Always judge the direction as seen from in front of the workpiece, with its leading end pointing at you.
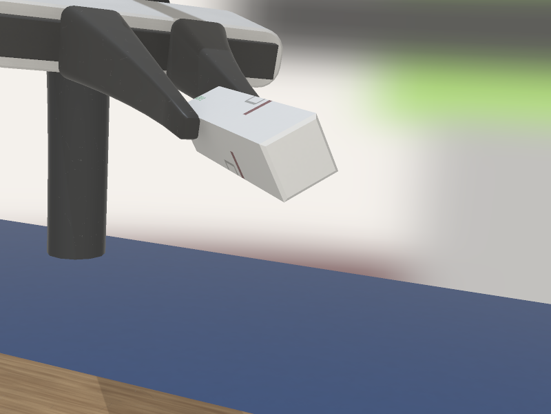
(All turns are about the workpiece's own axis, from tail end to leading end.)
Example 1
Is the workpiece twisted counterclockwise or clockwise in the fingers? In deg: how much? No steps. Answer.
counterclockwise, 30°
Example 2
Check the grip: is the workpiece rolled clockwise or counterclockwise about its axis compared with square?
counterclockwise
